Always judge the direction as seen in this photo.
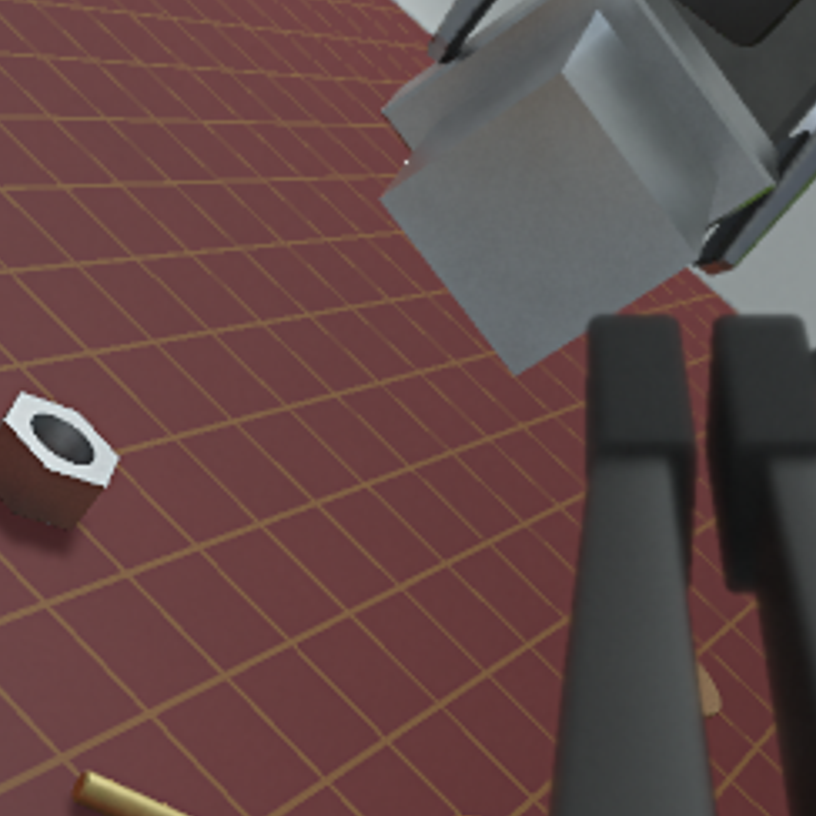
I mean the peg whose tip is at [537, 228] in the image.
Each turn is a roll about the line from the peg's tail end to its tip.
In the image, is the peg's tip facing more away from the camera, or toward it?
toward

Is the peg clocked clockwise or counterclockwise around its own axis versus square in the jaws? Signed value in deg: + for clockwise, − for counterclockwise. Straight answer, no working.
+16

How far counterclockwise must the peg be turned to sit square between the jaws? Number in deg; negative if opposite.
+16
